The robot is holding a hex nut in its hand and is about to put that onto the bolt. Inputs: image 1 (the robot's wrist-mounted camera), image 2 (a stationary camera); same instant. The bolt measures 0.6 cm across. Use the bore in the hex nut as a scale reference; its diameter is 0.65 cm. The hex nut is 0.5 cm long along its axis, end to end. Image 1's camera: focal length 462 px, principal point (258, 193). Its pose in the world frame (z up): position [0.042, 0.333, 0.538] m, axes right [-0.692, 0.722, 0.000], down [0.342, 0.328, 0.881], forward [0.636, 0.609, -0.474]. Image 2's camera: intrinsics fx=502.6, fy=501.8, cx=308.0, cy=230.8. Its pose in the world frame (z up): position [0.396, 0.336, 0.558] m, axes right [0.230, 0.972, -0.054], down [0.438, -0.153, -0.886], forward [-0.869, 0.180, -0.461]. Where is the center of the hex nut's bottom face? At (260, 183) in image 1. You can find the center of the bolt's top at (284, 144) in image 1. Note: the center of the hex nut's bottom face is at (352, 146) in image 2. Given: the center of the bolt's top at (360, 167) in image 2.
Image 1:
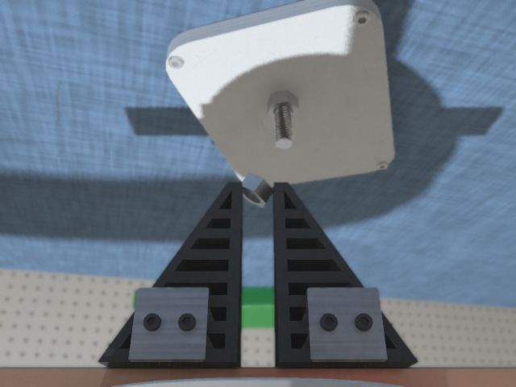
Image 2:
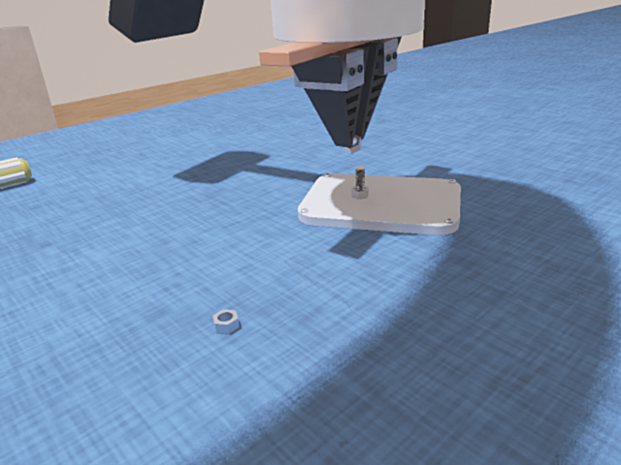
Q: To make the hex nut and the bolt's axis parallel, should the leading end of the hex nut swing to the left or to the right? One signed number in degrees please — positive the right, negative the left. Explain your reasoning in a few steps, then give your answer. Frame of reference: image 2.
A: Leading end at (352, 146)
10 mm back along its center line: (349, 135)
If it were straight, that would be at (352, 129)
The difference has a component of 3.4 px to the left
At about 1.81 px/mm, that's 3.4 / 1.81 = 1.9 mm
Its back end leans asin(1.9 / 10) = 11° that way, so its leading end points to the right
So: -11

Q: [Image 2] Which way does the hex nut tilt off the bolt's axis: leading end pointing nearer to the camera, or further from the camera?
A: further

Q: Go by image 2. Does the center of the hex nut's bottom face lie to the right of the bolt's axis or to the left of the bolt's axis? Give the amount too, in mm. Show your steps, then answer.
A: Leading end at (352, 146), bolt at (360, 167)
Gap along the axis ≈ 15.0 mm
Pushed straight on, it lands at (353, 171)
Its miss has a component of 6.7 px to the left
Scale that way ≈ 1.71 px/mm
Offset = 6.7 / 1.71 = 3.9 mm
So: left, 3.9 mm

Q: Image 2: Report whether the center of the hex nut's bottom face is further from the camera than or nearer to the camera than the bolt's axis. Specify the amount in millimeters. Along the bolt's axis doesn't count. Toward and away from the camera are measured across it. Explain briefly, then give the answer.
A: Image 2: leading end at (352, 146), bolt at (360, 167)
Image 1: leading end at (260, 183), bolt at (284, 144)
Let g be the gap along the axis, d the offset away from image 2's camera, and s the offset to the right in image 2
s ≈ -3.9 mm
In image 2 it looks 11.7 mm out along the axis: 0.94 g + 0.35 d = 11.7
In image 1 it looks -7.7 mm across the axis (right is positive): 0.91 d + 0.41 s = -7.7
Solving: g = 14.9 mm, d = -6.7 mm
So: nearer, 6.7 mm
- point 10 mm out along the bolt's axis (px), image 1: (284, 170)
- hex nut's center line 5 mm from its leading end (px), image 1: (251, 196)
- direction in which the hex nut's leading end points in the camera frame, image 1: [0.54, -0.77, 0.33]
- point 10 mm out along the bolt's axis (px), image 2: (359, 151)
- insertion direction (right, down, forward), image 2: [0.05, 0.89, 0.46]
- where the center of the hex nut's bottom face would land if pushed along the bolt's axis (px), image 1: (260, 143)
